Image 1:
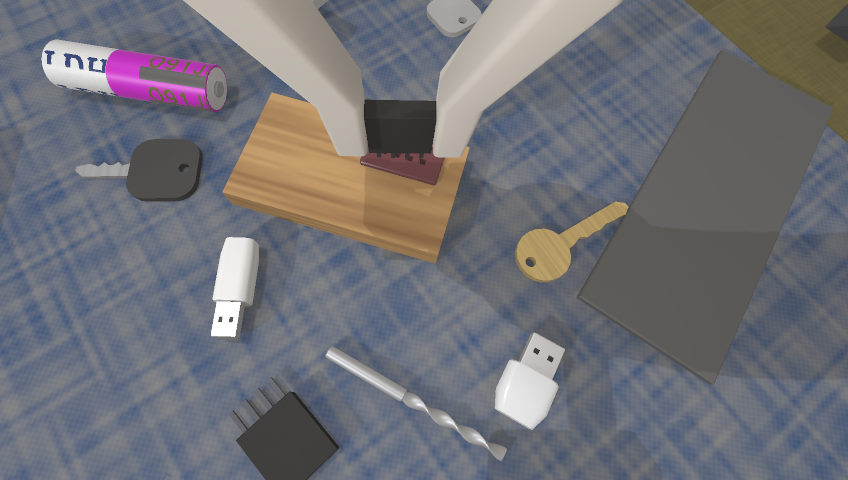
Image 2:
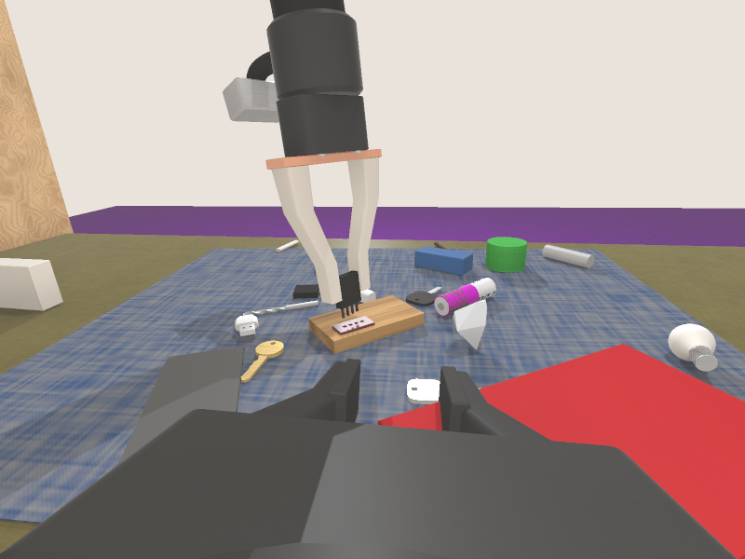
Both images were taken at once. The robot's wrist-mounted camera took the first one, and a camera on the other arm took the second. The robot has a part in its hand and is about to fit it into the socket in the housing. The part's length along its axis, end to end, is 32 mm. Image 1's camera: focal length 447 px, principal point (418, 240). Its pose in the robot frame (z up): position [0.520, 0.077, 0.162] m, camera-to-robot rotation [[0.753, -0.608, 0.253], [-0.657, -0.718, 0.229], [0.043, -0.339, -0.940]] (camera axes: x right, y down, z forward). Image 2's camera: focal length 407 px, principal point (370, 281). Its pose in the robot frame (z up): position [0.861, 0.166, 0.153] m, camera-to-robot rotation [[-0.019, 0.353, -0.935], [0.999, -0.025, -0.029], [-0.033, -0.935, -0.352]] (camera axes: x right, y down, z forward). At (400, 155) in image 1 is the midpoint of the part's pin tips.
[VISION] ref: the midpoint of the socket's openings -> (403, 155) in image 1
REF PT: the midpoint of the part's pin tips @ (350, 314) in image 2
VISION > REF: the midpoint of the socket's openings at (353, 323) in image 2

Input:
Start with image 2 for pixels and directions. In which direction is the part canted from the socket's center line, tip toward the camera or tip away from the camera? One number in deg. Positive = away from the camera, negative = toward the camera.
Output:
-4
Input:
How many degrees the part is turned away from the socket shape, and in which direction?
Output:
17° counterclockwise
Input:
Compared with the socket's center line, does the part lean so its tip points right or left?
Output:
Right
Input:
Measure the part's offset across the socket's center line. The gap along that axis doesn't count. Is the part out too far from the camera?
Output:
Yes
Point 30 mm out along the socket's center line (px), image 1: (404, 106)
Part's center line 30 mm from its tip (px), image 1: (400, 113)
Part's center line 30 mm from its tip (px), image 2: (345, 277)
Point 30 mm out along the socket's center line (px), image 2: (351, 287)
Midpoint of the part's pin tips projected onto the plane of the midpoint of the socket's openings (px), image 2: (350, 322)
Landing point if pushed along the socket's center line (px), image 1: (400, 164)
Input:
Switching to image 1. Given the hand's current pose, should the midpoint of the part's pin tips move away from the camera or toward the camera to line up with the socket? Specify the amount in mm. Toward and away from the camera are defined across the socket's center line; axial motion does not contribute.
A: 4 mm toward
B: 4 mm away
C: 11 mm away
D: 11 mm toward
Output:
B
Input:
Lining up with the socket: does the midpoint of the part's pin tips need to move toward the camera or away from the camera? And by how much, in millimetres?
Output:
Away, 4 mm
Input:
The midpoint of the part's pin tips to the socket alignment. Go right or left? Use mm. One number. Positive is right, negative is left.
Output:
+1
